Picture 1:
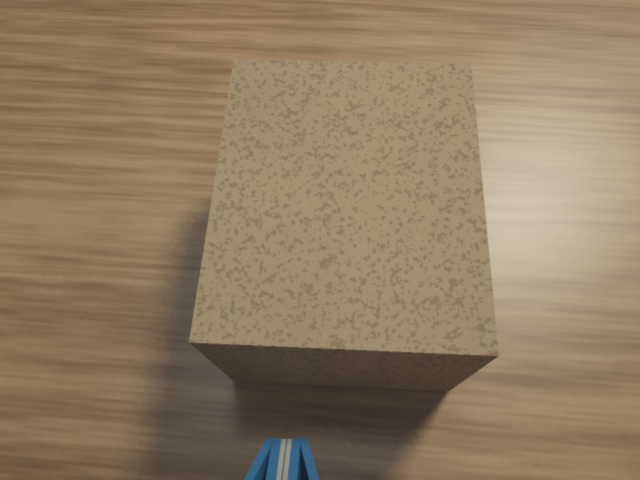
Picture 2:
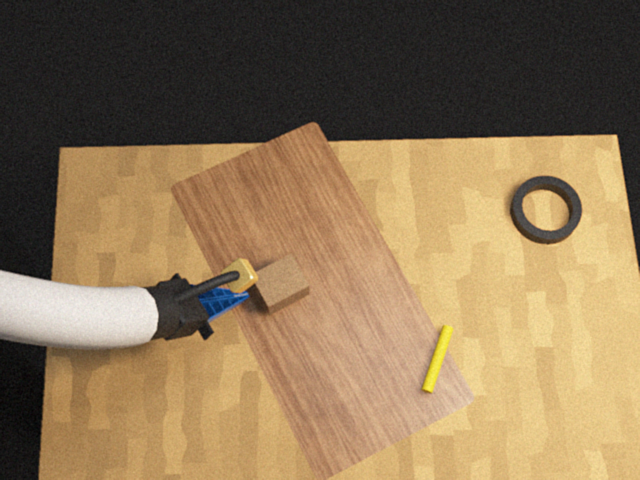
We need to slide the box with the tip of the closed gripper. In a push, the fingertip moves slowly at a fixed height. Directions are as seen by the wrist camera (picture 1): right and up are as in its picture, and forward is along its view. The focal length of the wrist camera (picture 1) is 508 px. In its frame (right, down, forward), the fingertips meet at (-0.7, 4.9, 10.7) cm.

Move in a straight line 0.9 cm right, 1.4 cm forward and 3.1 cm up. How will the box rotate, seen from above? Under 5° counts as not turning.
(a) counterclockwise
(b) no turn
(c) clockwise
b

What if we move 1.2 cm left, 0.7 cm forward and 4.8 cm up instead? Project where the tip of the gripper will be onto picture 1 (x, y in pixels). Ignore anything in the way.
(237, 245)

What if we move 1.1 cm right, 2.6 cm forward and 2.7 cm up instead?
(336, 325)
